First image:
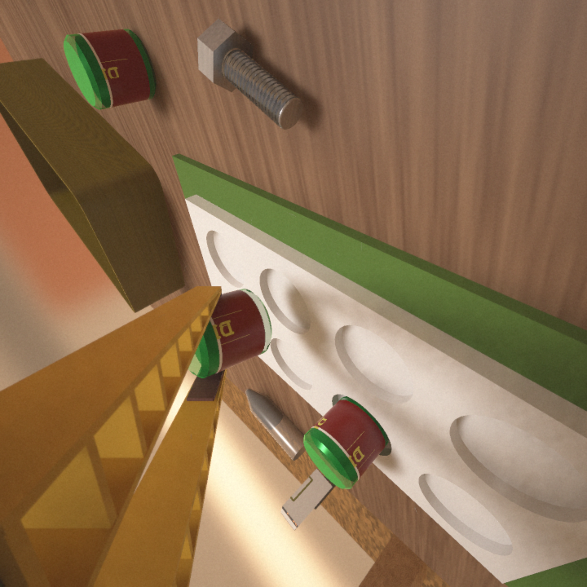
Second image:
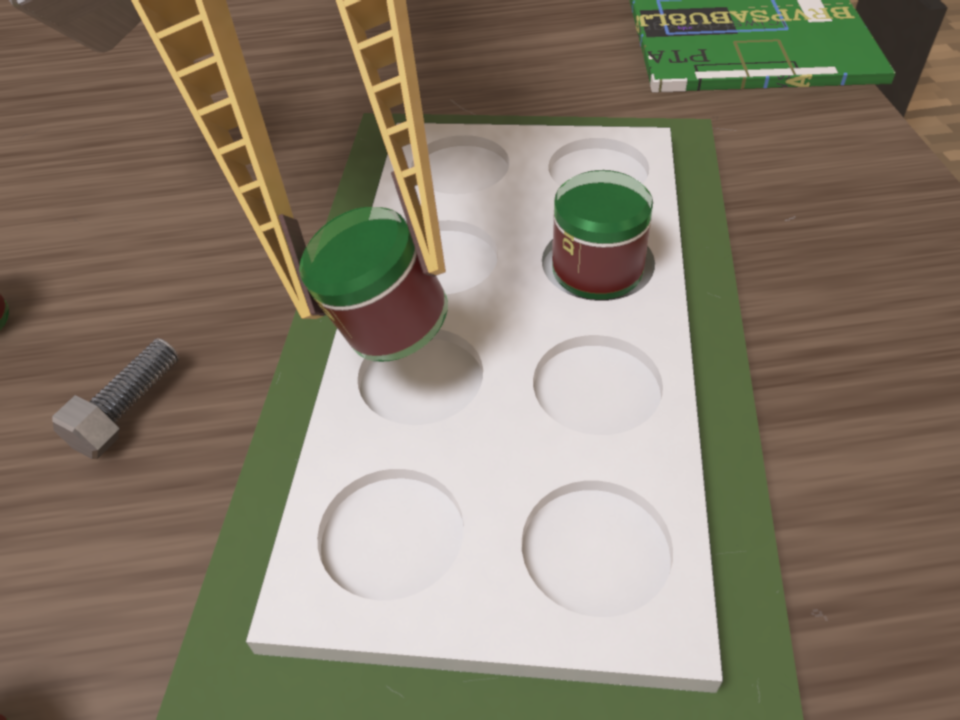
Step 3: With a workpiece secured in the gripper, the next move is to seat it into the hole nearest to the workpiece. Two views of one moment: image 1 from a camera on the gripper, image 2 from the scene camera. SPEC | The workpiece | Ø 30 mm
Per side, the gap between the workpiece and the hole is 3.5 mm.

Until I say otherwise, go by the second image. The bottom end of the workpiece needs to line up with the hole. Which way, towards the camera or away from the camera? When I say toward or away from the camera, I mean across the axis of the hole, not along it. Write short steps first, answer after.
The second image: leading end at [400, 322], hole at [420, 373]
The first image: leading end at [254, 320], hole at [283, 302]
Let g be the gap along the axis, d the offset away from the second image's camera, and s the offset to the right in the second image
s ≈ -3.3 mm
In the second image it looks 15.1 mm out along the axis: 0.65 g + 0.76 d + 0.01 s = 15.1
In the first image it looks 15.2 mm out along the axis: 0.9 g - 0.36 d + 0.25 s = 15.2
Solving: g = 19.2 mm, d = 3.5 mm
Final answer: Towards
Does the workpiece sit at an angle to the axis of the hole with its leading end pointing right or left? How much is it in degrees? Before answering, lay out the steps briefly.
Leading end at [400, 322]
30 mm back along its center line: [352, 248]
If it were straight, that would be at [386, 239]
The difference has a component of 34.9 px left
At about 4.02 px/mm, that's 34.9 / 4.02 = 8.7 mm
Its tail end leans asin(8.7 / 30) = 17° that way, so its leading end points right
Final answer: Right, 17°
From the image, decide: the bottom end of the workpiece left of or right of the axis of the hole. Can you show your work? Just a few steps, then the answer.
Leading end at [400, 322], hole at [420, 373]
Gap along the axis ≈ 19.3 mm
Pushed straight in, it lands at [407, 366]
Its miss has a component of 11.1 px left
Scale that way ≈ 3.4 px/mm
Offset = 11.1 / 3.4 = 3.3 mm
Final answer: Left
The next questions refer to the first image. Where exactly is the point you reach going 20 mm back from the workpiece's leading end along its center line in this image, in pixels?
[213, 334]
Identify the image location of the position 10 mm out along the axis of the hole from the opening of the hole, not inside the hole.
[267, 313]
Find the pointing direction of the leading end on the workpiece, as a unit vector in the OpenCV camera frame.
[0.77, -0.23, 0.60]
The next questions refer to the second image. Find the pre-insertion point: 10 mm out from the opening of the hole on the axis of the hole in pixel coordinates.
[416, 351]
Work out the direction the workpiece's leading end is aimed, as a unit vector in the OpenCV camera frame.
[0.33, 0.58, 0.75]
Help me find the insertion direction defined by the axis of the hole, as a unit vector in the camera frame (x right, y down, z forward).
[0.04, 0.65, 0.76]
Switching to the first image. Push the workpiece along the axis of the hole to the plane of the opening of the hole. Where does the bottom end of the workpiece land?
[286, 298]
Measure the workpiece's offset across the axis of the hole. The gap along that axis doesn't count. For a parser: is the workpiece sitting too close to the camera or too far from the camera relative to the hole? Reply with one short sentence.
It is too close to the camera.
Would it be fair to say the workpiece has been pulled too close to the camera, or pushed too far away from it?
pulled
